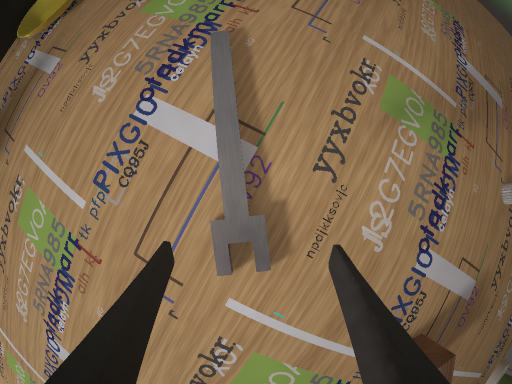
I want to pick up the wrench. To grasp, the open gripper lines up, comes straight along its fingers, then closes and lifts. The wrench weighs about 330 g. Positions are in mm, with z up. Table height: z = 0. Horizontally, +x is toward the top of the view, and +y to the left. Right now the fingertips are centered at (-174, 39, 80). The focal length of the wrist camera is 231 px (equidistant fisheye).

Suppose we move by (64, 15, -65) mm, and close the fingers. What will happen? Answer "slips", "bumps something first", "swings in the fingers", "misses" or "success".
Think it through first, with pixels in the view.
Open fingertips: (186, 147) and (277, 148)
Their height above the table: 15 mm
Way in: clear.
Between the pads: nothing. They close 1 mm short of it.
Answer: misses

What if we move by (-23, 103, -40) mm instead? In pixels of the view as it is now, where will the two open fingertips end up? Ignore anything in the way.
(67, 262) and (138, 276)

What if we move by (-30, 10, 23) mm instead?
(131, 338) and (318, 350)

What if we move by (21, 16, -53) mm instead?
(177, 205) and (278, 207)

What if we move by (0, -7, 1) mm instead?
(187, 253) and (346, 254)
